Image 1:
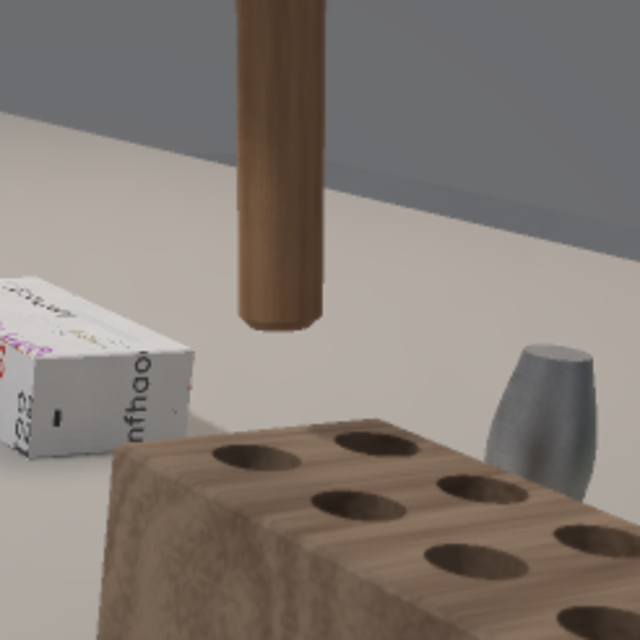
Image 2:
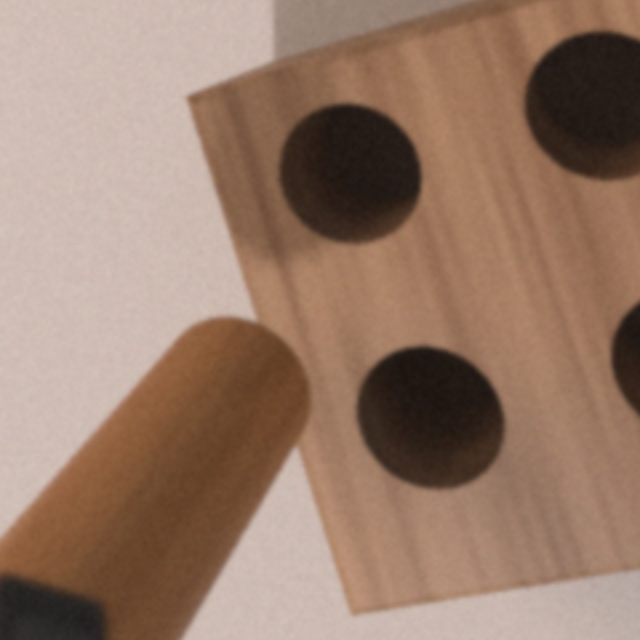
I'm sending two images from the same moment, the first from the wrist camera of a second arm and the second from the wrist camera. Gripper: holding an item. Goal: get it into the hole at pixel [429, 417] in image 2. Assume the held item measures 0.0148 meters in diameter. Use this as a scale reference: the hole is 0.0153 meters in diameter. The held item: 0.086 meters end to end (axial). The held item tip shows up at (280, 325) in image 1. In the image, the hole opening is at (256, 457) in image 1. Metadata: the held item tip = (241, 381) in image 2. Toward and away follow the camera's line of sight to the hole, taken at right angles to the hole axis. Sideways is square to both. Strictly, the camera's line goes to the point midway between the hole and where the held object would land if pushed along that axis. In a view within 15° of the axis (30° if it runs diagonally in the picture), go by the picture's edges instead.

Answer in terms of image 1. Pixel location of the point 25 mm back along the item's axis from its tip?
(280, 180)
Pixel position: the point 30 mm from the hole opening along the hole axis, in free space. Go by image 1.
(277, 282)
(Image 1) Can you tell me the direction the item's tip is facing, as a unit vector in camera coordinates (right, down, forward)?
[0.04, 0.94, 0.34]
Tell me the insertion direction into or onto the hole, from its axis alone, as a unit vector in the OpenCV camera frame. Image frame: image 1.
[-0.08, 0.93, 0.37]
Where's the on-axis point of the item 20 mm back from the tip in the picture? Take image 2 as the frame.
(179, 467)
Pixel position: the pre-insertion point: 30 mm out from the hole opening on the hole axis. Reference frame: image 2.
(392, 517)
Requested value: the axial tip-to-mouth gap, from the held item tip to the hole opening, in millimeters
19
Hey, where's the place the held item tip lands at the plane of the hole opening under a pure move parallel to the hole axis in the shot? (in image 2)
(280, 334)
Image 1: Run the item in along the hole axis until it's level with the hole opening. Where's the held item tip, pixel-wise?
(267, 431)
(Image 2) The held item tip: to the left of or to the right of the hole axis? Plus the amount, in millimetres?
17 mm left
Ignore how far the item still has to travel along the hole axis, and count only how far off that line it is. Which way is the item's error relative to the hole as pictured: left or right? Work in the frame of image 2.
Left
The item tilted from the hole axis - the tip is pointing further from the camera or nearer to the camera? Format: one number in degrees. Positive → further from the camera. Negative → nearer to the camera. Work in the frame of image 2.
-6.8
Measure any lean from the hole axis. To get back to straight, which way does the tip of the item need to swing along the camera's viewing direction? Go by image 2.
Away from the camera
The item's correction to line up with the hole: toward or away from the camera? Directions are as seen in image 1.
Toward
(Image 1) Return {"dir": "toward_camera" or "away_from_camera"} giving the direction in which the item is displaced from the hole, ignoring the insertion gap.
{"dir": "away_from_camera"}
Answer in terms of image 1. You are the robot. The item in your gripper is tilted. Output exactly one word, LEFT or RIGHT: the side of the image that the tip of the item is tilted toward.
RIGHT
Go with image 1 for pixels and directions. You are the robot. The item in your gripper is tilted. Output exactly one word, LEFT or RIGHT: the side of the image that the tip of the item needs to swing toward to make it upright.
LEFT
